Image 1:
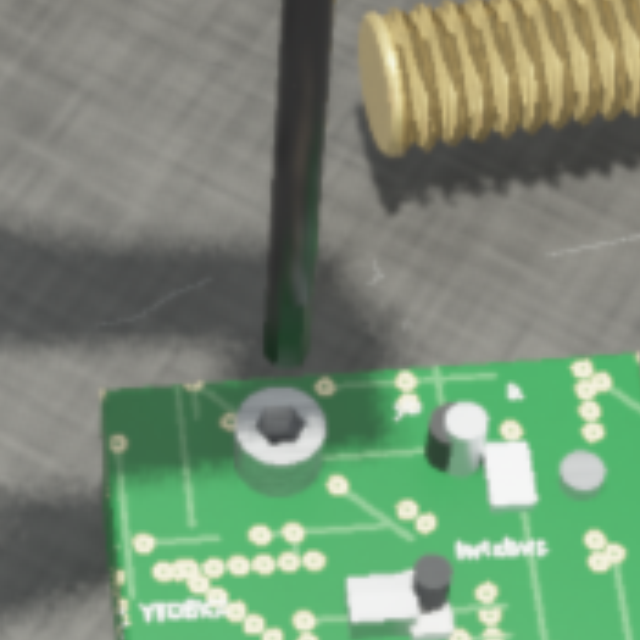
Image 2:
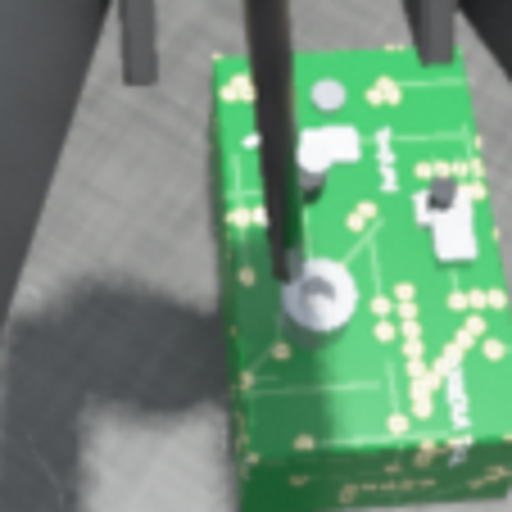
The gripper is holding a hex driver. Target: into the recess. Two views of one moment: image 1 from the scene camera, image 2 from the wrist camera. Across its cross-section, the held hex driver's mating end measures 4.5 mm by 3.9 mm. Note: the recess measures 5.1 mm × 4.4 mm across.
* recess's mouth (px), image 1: (280,425)
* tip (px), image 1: (286,354)
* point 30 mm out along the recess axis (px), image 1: (295,249)
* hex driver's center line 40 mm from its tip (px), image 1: (304,62)
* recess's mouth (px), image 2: (318,294)
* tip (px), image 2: (288,268)
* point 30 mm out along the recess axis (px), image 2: (340,179)
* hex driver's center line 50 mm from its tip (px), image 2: (270,51)
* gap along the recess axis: 6.3 mm
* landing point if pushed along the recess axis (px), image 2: (285,291)
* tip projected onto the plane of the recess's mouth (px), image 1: (283,389)

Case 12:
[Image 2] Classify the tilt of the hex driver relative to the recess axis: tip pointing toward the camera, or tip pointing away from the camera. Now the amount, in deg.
away, 1.3 degrees

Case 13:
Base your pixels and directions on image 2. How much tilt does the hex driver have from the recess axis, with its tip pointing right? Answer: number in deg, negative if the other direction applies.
+5.6

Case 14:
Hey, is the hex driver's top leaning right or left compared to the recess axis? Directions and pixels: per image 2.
left

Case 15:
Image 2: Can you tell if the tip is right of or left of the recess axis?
left

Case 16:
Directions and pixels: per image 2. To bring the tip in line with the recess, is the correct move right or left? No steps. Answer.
right

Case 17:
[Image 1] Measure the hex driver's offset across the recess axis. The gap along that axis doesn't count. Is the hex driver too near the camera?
No

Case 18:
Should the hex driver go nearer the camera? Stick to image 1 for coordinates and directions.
Yes
